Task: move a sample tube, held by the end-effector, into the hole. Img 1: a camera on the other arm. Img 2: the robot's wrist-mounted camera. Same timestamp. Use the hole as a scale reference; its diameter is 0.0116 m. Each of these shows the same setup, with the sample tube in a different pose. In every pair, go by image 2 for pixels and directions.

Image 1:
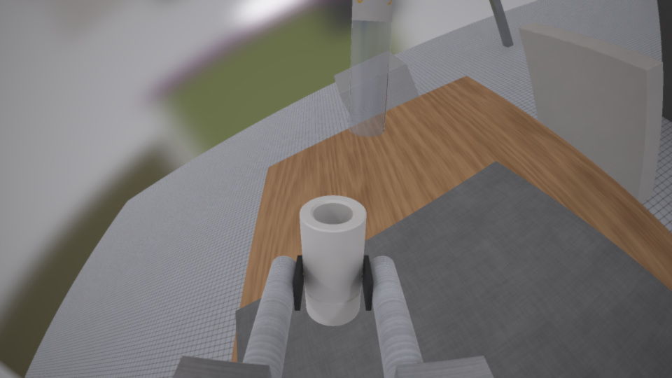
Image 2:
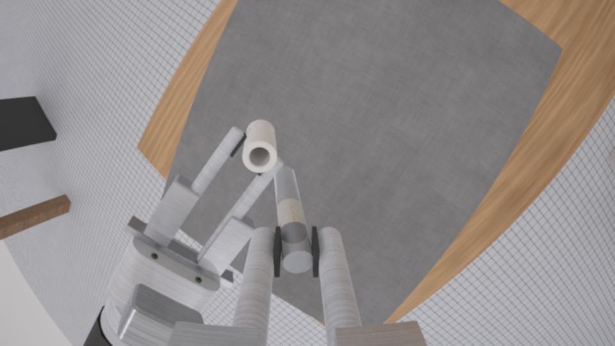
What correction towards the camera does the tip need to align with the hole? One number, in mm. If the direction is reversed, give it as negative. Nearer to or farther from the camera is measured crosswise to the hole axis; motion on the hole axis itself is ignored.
0.1
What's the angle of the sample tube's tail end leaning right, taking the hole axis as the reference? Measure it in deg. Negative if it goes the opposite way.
1
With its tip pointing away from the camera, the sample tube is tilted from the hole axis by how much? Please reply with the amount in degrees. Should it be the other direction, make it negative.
-1
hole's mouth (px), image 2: (259, 157)
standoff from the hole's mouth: 21.5 mm

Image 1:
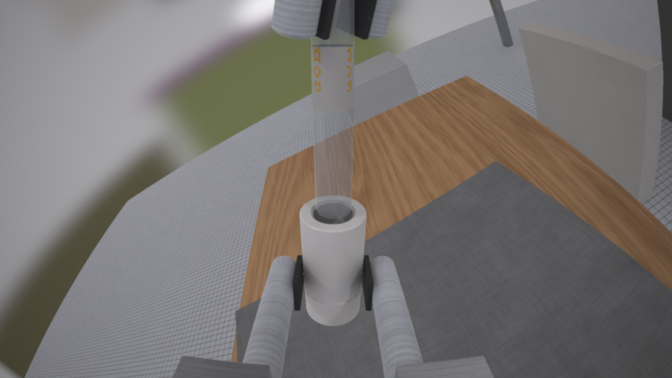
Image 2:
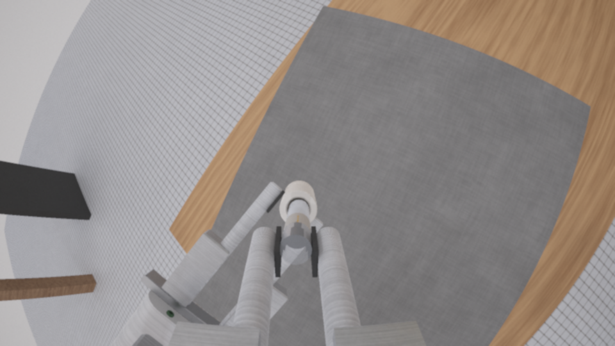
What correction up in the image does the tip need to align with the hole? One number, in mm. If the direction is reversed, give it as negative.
-0.1
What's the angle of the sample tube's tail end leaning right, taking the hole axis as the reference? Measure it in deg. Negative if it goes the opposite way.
0
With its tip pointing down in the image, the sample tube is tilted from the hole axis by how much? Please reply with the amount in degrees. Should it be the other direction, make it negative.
0
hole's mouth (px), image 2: (298, 209)
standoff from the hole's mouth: 0.2 mm
